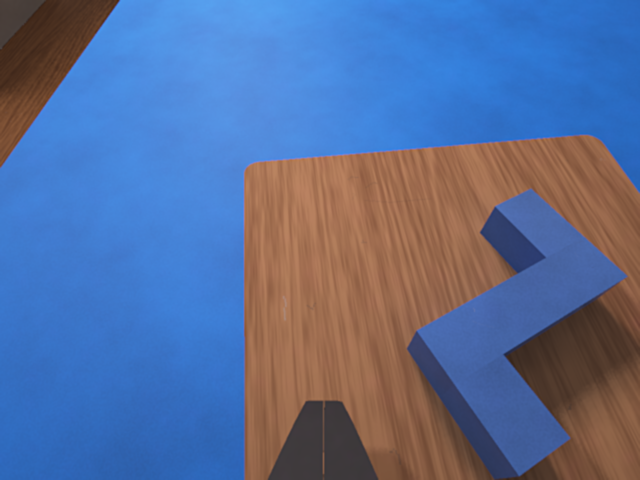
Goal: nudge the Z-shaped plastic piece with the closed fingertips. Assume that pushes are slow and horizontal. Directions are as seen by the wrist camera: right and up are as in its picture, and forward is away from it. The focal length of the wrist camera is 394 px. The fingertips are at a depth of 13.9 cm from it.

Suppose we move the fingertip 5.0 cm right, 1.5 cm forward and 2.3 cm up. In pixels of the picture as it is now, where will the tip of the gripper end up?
[451, 330]

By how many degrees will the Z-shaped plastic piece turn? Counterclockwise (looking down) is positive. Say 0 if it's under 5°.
0

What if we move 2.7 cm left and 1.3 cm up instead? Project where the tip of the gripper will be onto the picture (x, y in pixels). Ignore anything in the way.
[248, 369]

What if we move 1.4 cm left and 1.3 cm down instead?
[283, 440]

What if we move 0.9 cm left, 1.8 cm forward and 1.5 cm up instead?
[301, 349]

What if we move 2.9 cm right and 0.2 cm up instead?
[406, 400]

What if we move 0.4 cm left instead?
[313, 405]

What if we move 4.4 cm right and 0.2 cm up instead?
[449, 400]

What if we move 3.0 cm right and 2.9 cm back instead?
[430, 448]
